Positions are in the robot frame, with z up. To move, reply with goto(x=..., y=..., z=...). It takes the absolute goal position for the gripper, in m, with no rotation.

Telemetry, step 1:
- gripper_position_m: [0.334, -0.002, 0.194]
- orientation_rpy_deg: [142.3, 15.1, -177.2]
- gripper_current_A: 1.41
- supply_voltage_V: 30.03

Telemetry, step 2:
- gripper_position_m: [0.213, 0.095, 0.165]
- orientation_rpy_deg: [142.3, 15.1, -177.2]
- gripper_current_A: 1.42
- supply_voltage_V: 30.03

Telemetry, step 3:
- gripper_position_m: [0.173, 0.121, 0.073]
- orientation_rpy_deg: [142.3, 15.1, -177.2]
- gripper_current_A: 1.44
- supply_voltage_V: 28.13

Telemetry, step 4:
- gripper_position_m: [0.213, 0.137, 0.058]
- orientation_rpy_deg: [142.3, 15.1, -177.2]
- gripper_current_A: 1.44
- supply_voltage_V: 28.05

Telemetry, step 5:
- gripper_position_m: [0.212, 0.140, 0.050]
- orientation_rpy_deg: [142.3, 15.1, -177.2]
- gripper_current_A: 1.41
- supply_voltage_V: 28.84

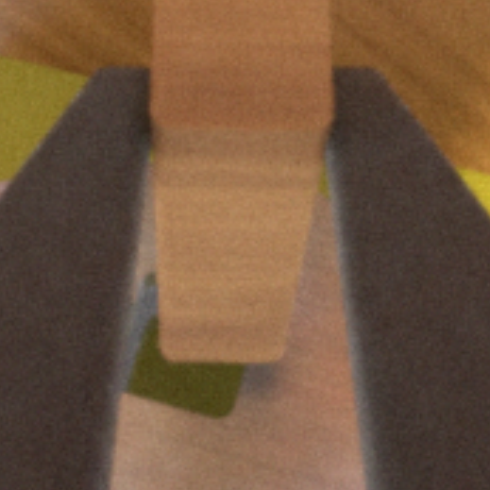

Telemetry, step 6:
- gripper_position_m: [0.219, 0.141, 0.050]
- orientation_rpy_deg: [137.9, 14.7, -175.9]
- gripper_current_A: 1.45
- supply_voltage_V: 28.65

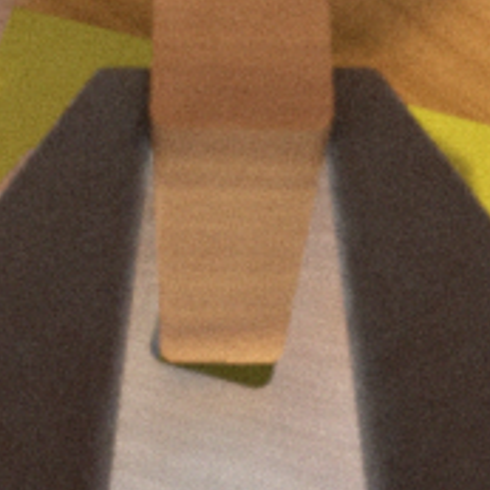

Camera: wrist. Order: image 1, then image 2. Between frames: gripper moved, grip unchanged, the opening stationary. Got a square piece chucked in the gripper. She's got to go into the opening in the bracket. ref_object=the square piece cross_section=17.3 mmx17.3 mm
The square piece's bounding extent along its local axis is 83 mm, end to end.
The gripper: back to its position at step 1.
goto(x=0.334, y=-0.002, z=0.194)
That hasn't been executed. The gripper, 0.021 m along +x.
goto(x=0.240, y=0.141, z=0.050)
